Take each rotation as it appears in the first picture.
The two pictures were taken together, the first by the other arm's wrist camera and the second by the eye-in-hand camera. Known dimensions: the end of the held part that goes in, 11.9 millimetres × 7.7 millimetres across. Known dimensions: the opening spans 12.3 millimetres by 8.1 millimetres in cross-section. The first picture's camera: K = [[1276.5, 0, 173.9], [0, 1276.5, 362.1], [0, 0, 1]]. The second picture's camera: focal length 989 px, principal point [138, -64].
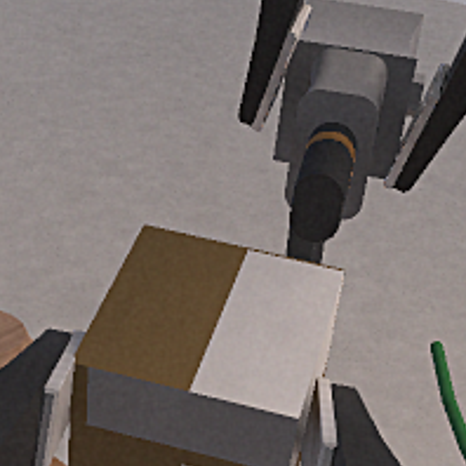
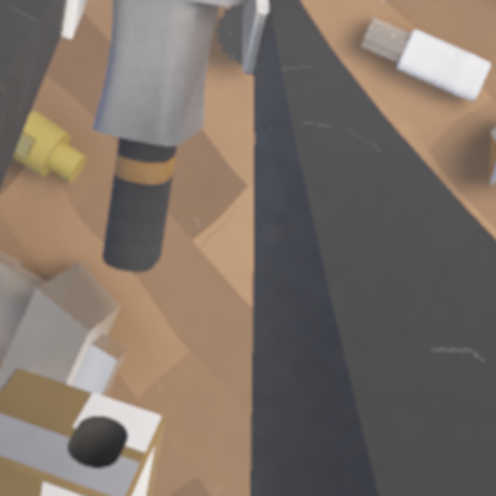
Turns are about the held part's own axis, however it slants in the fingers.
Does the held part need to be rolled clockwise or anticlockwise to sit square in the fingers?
Clockwise
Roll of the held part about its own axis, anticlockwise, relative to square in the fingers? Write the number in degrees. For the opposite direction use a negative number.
+14
